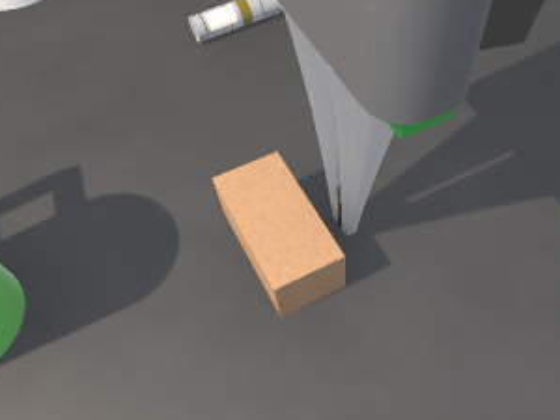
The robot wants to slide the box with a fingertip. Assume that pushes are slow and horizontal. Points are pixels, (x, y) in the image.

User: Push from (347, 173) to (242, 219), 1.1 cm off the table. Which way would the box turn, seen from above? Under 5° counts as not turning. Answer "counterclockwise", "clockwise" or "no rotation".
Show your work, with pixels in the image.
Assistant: In the image, it goes mostly left.
The center of mass is at (279, 232).
The push's line passes above the center of mass.
Pushing left, above the center of mass, turns it counterclockwise.
Answer: counterclockwise
